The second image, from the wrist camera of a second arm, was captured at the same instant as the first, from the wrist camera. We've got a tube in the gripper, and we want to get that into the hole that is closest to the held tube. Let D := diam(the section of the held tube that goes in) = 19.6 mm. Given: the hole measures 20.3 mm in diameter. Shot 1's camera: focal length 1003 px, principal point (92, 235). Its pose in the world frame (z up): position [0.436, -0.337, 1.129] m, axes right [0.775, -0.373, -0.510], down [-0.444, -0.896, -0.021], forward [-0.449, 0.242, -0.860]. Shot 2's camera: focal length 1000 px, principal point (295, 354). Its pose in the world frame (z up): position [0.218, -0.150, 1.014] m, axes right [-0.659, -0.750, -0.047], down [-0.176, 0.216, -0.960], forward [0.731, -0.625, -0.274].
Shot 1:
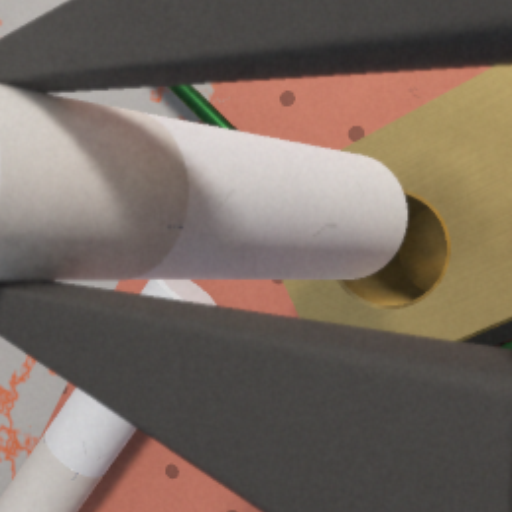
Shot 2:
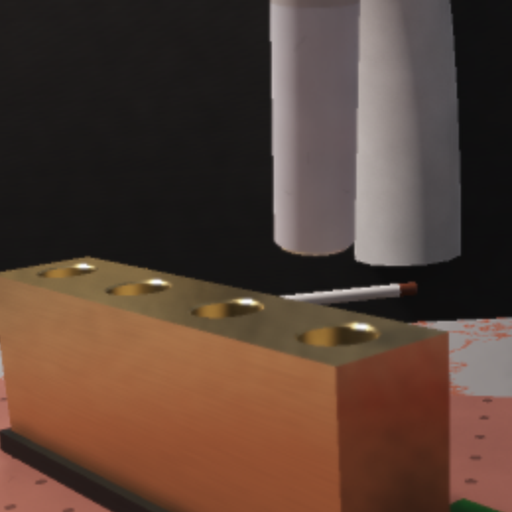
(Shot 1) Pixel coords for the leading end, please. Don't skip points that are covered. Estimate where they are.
(350, 217)
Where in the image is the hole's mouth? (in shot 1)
(387, 248)
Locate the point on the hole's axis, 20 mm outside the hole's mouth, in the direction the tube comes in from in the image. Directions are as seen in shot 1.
(354, 247)
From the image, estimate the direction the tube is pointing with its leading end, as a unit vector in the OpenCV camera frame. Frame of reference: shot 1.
[0.67, 0.03, 0.74]
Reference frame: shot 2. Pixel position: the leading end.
(314, 242)
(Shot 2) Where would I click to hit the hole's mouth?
(337, 334)
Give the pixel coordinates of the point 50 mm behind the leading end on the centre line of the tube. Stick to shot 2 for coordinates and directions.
(315, 28)
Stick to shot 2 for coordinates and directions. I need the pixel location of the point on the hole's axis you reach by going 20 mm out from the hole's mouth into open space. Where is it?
(334, 255)
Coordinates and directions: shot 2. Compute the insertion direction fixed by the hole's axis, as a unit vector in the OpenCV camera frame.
[0.05, 0.96, 0.27]
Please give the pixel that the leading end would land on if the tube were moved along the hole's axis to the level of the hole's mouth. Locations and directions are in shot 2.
(318, 336)
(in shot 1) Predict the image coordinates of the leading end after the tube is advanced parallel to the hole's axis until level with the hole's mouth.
(389, 221)
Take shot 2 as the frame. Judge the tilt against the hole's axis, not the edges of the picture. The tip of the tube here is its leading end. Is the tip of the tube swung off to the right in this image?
No.
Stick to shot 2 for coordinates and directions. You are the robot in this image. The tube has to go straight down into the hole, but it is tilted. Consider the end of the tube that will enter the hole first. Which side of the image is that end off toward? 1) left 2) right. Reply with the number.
1
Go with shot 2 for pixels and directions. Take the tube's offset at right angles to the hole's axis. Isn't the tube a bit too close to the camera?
Yes
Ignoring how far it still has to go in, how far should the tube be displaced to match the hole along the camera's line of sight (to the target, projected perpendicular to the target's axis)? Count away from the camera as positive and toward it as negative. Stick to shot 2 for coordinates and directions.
+0.9 mm
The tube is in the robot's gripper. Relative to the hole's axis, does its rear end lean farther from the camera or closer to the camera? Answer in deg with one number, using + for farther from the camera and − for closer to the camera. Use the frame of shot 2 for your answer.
-11
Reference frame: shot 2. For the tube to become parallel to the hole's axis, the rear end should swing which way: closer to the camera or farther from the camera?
Farther
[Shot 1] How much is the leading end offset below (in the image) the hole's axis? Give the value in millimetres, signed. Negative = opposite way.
-4.7
